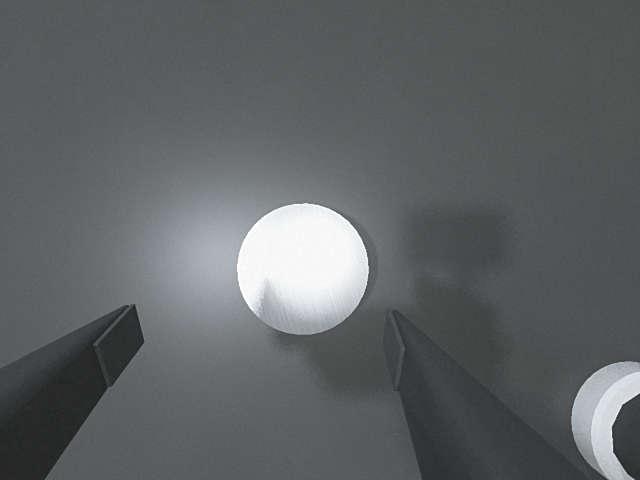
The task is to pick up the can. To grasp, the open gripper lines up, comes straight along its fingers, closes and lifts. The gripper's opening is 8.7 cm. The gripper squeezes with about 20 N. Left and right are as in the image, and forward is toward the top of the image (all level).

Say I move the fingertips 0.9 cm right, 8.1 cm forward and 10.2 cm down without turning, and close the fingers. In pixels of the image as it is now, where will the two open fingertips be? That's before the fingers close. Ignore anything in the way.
(238, 170) and (364, 172)

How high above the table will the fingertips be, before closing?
2.4 cm

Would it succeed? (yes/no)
no
